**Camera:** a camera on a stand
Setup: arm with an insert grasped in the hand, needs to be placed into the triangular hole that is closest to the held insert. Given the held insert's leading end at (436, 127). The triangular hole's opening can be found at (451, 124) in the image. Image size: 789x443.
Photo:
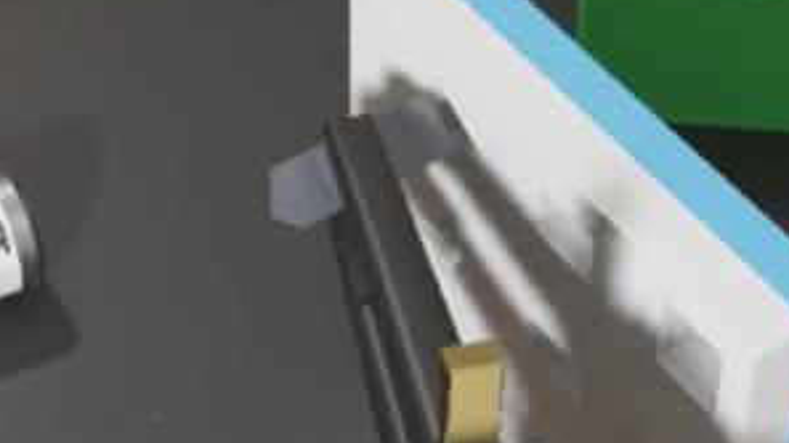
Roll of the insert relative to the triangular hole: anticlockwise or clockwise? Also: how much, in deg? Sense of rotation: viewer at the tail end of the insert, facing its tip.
0 deg
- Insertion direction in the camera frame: [0.78, -0.36, 0.51]
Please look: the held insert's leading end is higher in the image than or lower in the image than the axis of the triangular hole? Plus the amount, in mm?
Higher, 1 mm
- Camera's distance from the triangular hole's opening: 53.8 cm
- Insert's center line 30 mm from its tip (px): (318, 186)
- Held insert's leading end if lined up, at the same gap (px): (437, 131)
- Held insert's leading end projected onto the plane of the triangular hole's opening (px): (450, 120)
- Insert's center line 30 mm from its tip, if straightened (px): (318, 186)
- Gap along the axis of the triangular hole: 4 mm
